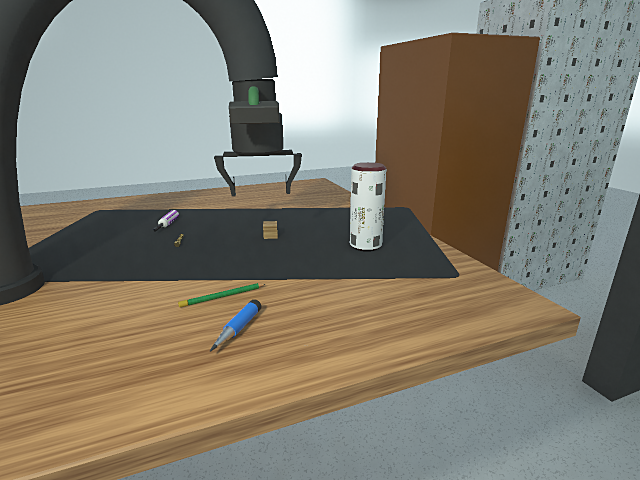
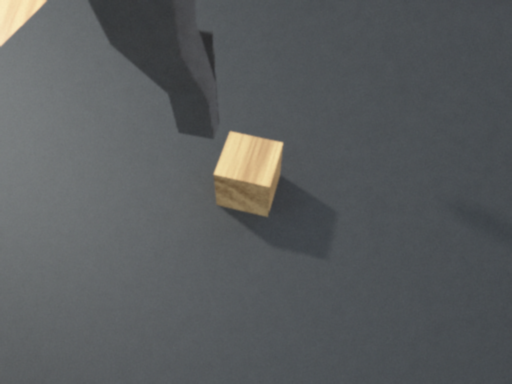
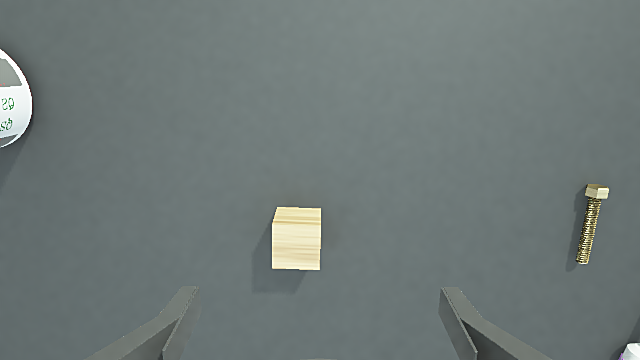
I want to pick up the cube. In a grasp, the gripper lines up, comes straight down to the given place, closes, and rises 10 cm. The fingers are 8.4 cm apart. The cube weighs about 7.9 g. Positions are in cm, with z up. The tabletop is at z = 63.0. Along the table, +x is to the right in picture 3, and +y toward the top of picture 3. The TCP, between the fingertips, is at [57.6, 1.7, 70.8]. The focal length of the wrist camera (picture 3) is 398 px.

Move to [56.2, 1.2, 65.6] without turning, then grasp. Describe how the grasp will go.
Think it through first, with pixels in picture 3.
Open fingertips: [203, 244] and [378, 245]
Their height above the table: 2.6 cm
Way in: clear.
Between the pads: nothing. They close 0.3 cm short of it.
Answer: The fingers miss it, and close on air.
